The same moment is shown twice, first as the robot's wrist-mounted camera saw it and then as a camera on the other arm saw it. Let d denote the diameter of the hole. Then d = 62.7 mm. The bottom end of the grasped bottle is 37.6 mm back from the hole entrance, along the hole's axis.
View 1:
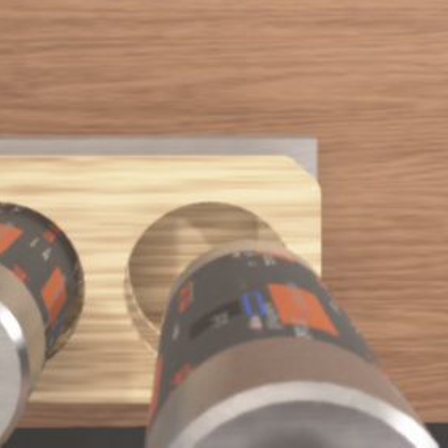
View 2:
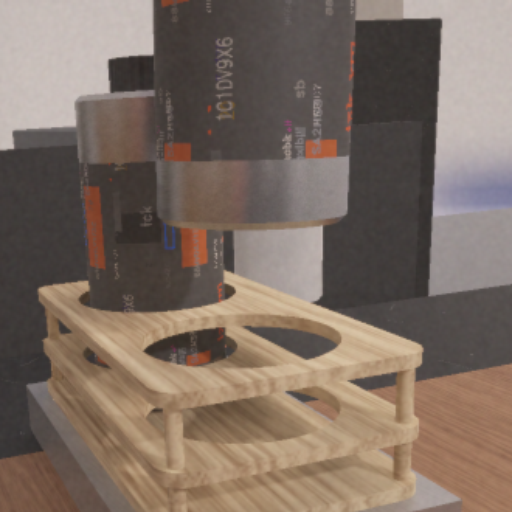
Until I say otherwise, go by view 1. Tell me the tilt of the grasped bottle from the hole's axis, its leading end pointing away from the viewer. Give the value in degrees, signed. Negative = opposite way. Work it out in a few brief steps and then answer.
Leading end at (249, 326)
50 mm back along its center line: (264, 390)
If it were straight, that would be at (267, 398)
The difference has a component of 8.6 px toward the viewer
At about 4.14 px/mm, that's 8.6 / 4.14 = 2.1 mm
Its tail end leans asin(2.1 / 50) = 2° that way, so its leading end points away from the viewer
Answer: 2

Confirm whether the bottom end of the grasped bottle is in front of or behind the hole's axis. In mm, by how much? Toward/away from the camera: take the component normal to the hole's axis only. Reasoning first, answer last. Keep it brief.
View 1: leading end at (249, 326), hole at (209, 288)
View 2: leading end at (250, 220), hole at (238, 338)
Let g be the gap along the axis, d the offset away from view 1's camera, and s the offset to the right in view 1
s ≈ 10.4 mm
In view 1 it looks 12.5 mm out along the axis: 0.29 g + 0.96 d - 0.06 s = 12.5
In view 2 it looks 33.6 mm out along the axis: 0.96 g - 0.16 d - 0.22 s = 33.6
Solving: g = 37.8 mm, d = 2.3 mm
Answer: 2.3 mm behind
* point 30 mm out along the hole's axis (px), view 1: (213, 316)
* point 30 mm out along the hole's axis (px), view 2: (236, 242)
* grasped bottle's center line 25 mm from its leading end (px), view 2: (251, 129)
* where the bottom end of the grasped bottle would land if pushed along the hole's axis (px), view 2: (253, 346)
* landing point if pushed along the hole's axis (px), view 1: (239, 289)

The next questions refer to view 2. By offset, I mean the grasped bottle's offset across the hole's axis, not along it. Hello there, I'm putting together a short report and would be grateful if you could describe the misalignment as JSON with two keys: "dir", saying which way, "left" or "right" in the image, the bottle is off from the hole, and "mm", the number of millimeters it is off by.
{"dir": "right", "mm": 4.2}

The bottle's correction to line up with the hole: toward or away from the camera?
Away

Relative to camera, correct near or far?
Far
